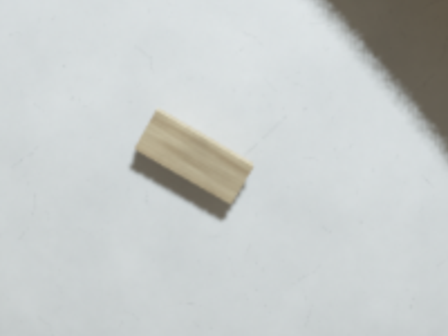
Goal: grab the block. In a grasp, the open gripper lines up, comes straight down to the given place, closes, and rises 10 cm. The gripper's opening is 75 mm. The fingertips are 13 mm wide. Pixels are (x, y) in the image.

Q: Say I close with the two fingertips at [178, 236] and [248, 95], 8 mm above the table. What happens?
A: It's held firmly, and lifts cleanly.
